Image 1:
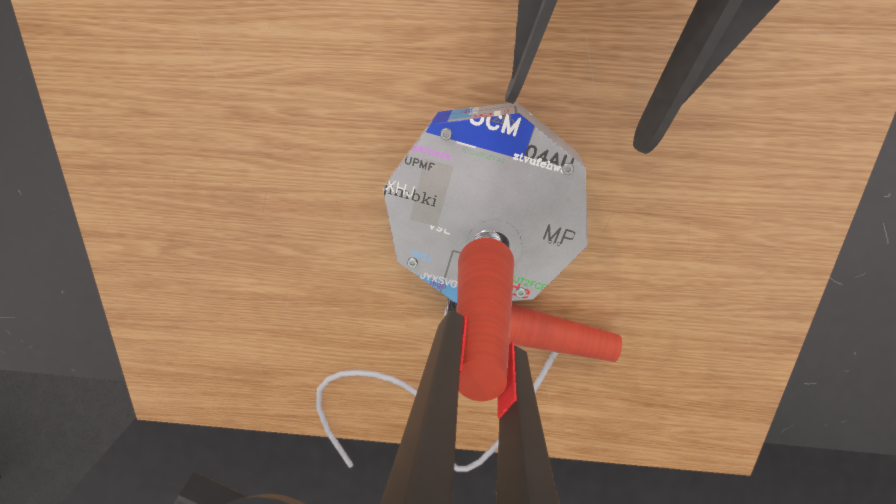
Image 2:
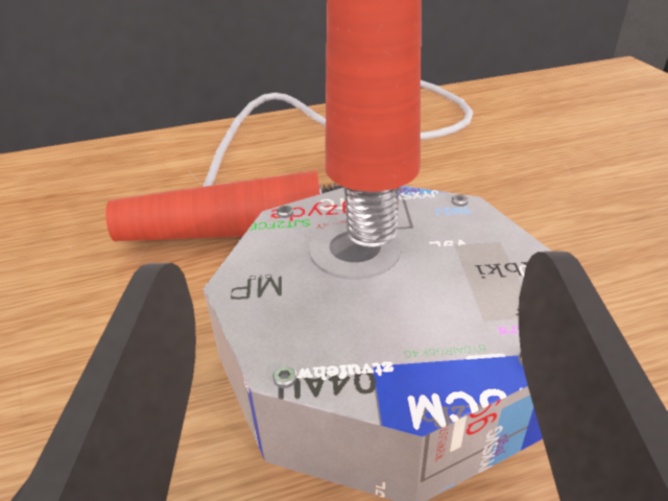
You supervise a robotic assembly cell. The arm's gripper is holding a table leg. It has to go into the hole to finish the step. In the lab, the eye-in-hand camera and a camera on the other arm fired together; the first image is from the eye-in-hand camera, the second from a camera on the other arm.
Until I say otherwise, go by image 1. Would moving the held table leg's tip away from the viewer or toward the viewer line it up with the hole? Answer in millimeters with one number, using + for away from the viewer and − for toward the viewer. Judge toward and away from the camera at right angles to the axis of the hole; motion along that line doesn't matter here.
5.2

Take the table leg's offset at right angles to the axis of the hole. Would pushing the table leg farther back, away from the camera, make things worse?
No

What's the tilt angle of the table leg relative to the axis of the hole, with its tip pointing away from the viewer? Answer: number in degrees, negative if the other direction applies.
0
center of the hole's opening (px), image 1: (493, 245)
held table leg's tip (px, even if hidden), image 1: (487, 243)
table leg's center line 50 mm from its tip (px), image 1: (484, 290)
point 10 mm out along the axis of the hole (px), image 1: (493, 253)
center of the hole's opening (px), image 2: (355, 246)
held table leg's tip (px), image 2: (371, 232)
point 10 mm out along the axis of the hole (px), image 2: (354, 220)
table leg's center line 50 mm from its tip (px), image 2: (373, 75)
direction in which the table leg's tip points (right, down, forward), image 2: [0.03, 0.79, 0.62]
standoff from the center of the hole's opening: 7.9 mm
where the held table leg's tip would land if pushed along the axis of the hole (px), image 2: (371, 252)
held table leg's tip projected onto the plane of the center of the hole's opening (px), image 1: (487, 236)

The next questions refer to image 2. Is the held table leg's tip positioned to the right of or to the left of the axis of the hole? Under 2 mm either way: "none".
right
